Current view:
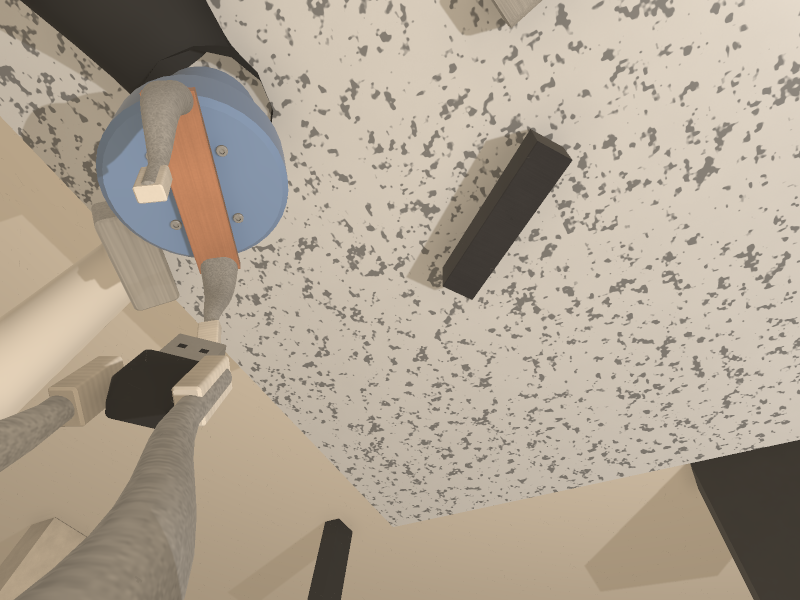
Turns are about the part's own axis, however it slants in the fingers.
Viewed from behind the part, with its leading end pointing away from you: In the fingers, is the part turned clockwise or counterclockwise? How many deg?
clockwise, 15.4°
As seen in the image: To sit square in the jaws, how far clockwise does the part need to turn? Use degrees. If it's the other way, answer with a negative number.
-15.4
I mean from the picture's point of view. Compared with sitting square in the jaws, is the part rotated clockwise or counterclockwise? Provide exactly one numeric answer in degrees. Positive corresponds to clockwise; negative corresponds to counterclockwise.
15.4
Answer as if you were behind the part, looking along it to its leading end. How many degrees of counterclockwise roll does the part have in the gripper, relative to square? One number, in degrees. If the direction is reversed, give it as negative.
-15.4
